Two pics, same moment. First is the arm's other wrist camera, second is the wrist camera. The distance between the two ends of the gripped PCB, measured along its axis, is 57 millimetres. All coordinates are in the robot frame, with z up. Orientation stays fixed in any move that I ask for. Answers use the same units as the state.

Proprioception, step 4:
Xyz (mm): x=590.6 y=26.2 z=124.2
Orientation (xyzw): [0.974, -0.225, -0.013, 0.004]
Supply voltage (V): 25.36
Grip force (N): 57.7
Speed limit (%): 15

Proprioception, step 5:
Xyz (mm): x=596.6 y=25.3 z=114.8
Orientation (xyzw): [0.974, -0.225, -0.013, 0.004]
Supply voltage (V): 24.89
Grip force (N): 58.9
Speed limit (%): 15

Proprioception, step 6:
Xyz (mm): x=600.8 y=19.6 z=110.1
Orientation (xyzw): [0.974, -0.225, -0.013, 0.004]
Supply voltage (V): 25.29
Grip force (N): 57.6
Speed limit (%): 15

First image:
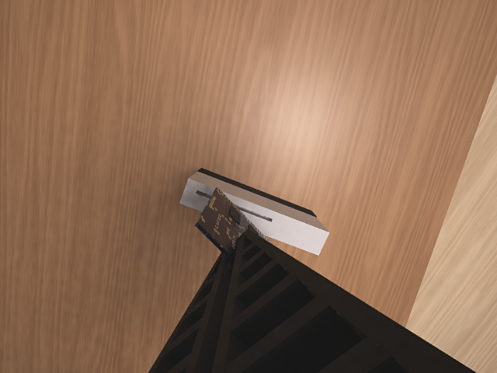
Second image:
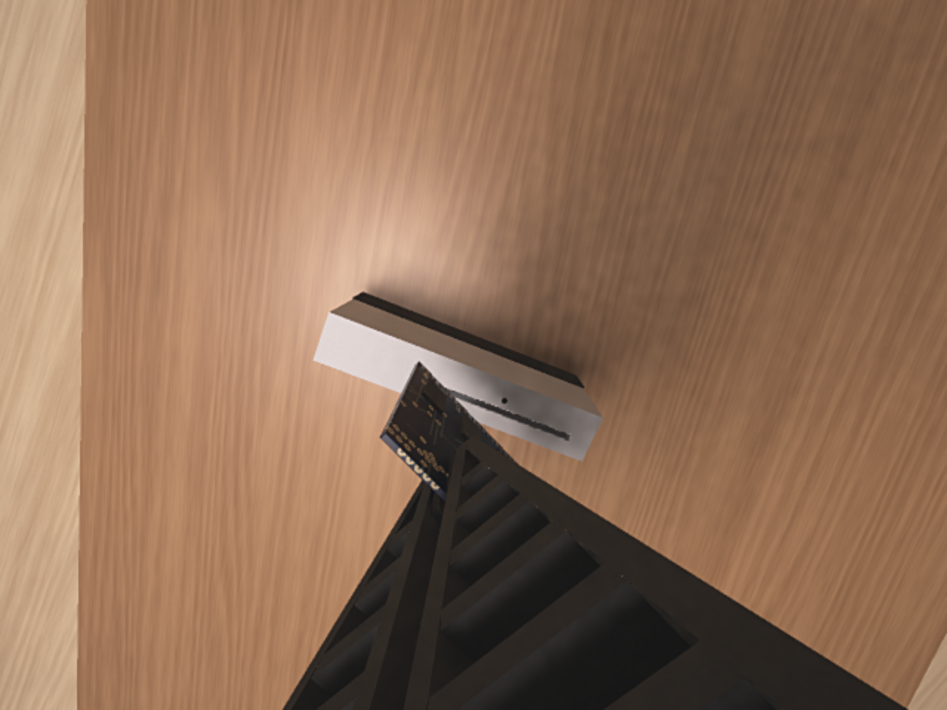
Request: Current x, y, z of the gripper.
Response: x=600.8 y=19.6 z=110.1

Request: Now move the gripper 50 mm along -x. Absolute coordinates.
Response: x=550.8 y=19.6 z=110.1

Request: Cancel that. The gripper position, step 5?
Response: x=596.6 y=25.3 z=114.8

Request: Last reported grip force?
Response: 57.6 N
